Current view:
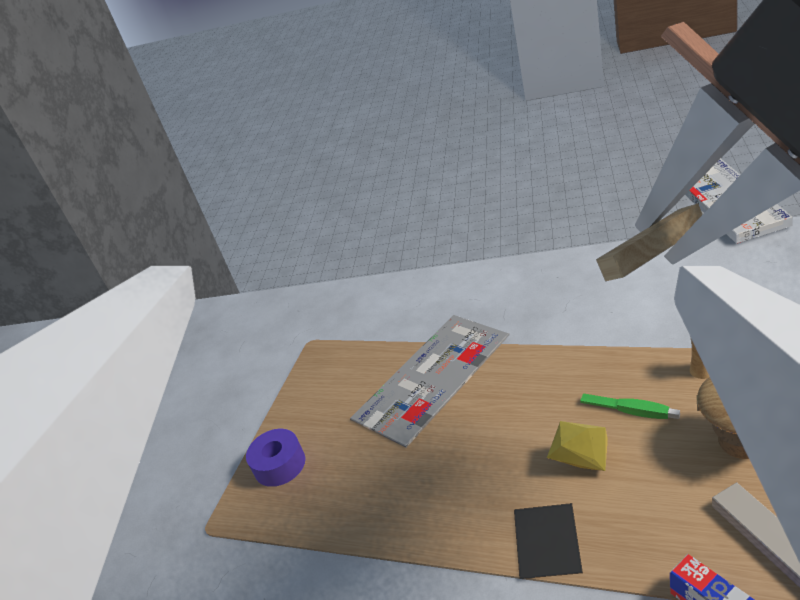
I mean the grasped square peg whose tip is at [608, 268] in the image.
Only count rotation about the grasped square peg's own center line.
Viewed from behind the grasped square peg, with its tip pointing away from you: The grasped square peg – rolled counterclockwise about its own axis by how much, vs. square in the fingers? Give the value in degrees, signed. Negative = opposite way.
+26.1
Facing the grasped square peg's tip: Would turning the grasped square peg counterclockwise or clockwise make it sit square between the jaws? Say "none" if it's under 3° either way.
counterclockwise
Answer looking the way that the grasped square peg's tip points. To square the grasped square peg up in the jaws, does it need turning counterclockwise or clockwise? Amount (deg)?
26.1° clockwise
